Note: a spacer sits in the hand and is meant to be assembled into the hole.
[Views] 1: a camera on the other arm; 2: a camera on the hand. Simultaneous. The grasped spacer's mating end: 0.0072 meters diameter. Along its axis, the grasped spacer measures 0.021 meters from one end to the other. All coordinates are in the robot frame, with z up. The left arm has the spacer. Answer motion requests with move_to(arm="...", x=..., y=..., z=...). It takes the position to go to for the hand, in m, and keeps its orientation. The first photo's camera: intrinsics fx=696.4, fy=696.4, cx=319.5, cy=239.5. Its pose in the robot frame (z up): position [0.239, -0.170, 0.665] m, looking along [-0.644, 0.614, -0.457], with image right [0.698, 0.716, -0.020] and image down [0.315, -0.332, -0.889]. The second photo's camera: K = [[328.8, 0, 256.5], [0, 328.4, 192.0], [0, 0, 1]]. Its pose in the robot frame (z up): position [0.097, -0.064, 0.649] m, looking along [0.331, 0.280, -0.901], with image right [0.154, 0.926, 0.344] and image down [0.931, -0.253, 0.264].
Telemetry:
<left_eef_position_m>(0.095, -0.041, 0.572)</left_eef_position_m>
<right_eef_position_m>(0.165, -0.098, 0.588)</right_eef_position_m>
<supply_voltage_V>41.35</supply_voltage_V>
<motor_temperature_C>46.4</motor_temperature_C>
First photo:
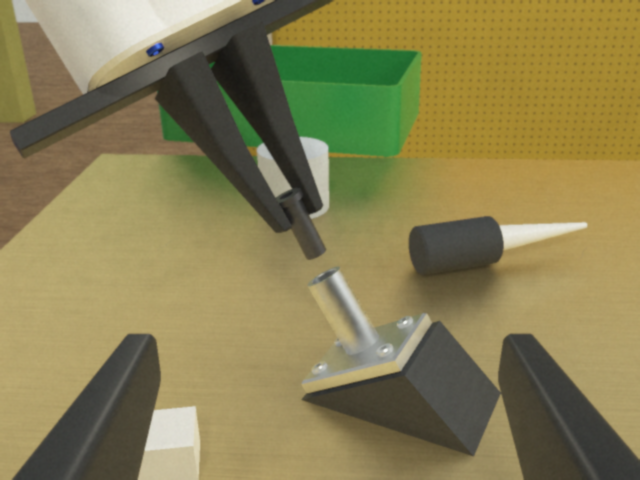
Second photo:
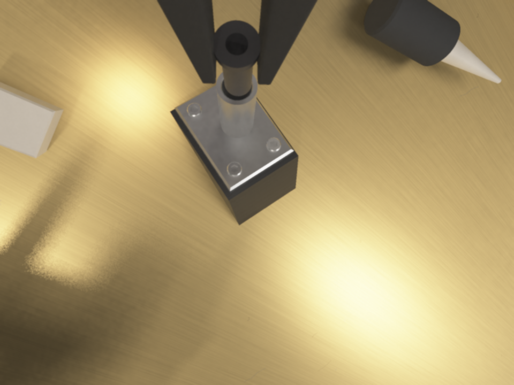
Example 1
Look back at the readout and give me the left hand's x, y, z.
(0.095, -0.041, 0.572)
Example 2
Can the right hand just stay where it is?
move_to(arm="right", x=0.165, y=-0.098, z=0.588)
